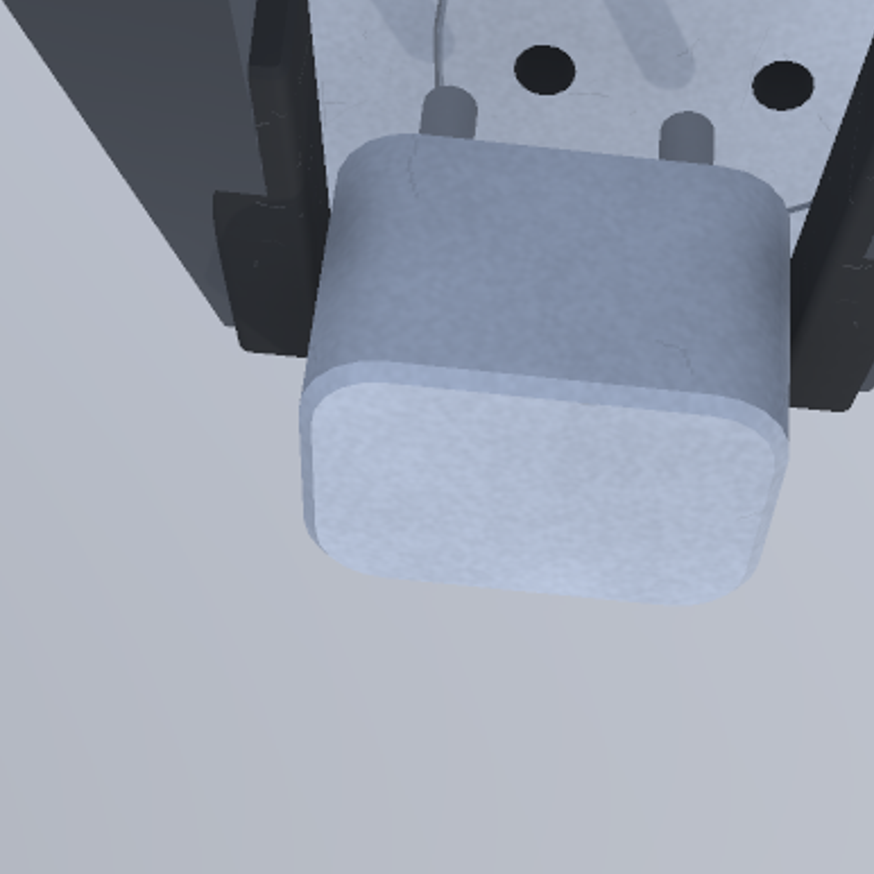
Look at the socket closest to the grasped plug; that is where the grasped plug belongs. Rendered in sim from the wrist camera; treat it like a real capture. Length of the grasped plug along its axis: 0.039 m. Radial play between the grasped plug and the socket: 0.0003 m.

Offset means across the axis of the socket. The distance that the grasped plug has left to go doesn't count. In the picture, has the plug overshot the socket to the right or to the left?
It has overshot to the left.
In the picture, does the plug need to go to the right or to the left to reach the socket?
It needs to go to the right.
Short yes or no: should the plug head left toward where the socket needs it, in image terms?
No
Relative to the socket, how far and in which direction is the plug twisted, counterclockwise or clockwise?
It's twisted 3° clockwise.
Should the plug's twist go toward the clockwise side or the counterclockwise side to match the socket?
counterclockwise
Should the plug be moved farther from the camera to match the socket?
No
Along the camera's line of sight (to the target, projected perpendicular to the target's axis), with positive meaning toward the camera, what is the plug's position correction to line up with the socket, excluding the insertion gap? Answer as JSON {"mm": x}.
{"mm": 2}
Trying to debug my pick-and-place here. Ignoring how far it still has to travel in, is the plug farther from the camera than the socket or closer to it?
Farther
